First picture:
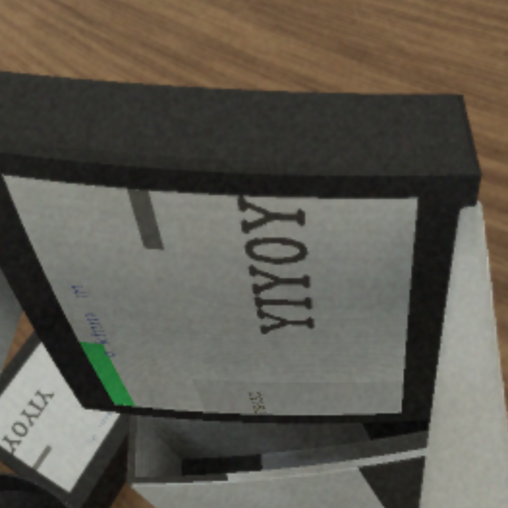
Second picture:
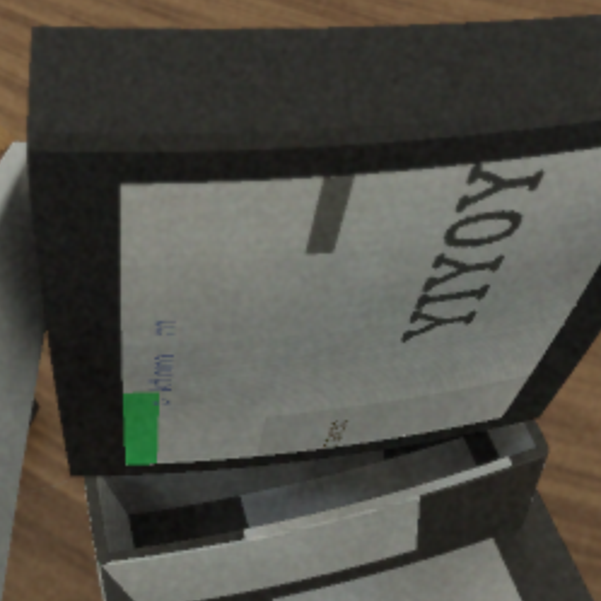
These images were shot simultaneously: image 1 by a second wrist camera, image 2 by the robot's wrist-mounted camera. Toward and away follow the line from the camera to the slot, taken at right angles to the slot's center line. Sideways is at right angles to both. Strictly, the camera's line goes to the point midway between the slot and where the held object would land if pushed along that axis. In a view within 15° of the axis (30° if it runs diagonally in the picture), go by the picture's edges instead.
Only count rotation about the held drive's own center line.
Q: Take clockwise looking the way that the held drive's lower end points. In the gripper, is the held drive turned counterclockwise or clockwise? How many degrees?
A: Counterclockwise, 14 degrees
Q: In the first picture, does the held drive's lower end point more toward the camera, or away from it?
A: Away
